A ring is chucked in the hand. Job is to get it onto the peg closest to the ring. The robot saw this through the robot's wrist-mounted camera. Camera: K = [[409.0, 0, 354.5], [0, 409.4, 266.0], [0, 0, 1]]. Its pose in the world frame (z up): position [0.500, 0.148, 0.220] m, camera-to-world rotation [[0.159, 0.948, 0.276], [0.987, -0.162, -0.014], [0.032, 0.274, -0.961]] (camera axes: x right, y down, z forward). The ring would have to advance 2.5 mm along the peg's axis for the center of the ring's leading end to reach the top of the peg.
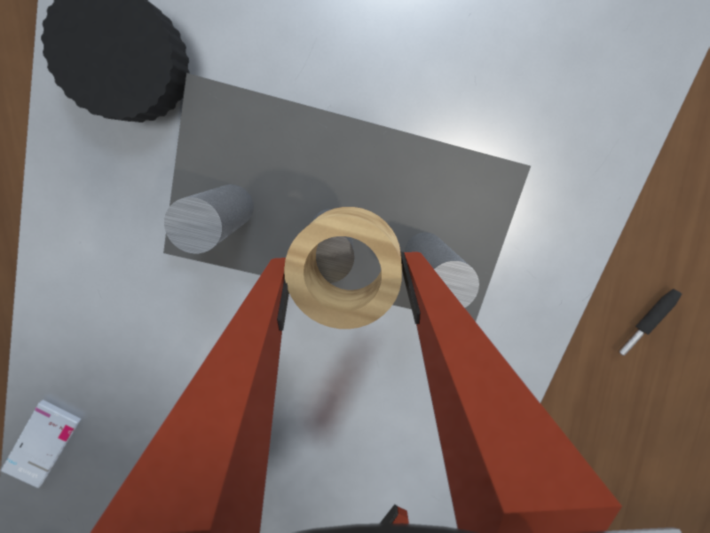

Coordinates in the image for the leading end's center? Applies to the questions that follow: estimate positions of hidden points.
[349, 257]
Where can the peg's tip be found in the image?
[326, 257]
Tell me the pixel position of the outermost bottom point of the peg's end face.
[327, 283]
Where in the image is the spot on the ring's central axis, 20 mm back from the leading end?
[343, 273]
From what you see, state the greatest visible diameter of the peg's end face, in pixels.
55 px
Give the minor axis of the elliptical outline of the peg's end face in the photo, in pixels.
53 px
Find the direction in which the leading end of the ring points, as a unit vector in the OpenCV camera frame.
[0.09, -0.28, 0.96]
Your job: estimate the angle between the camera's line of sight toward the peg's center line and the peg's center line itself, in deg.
15°
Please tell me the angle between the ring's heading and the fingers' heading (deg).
19°
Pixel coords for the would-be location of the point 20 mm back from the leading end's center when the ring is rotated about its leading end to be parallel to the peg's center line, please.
[350, 273]
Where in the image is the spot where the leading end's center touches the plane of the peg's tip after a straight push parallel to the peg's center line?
[349, 256]
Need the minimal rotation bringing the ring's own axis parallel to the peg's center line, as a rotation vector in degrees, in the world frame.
[-7, 1, 0]
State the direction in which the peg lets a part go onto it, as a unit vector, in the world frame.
[0.00, 0.00, -1.00]
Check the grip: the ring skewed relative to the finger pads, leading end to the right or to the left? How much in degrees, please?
Right, 7°
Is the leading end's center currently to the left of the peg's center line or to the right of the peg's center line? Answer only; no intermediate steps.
Right
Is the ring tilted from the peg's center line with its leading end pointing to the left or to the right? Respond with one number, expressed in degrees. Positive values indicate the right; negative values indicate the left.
7
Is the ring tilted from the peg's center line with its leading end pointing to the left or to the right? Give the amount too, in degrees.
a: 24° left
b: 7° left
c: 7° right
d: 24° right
c
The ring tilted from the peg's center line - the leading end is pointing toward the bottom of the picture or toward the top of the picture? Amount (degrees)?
0°
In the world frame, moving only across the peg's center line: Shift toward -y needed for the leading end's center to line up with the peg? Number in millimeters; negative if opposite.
8
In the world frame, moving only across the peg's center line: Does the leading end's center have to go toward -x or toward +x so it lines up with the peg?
-x
